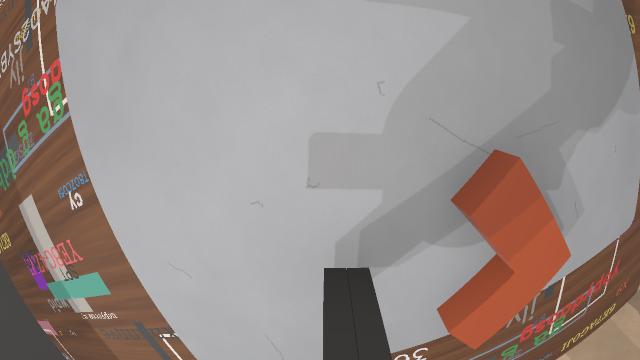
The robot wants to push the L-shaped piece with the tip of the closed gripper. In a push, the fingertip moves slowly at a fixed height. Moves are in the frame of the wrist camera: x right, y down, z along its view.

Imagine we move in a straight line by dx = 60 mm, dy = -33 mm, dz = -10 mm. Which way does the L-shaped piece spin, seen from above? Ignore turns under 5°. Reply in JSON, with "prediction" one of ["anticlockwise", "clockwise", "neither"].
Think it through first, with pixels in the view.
The push goes from [345, 284] to [494, 201].
In the view, it goes mostly right.
The center of mass is at [509, 260].
The push's line passes above the center of mass.
Pushing right, above the center of mass, turns it clockwise.
Answer: {"prediction": "clockwise"}
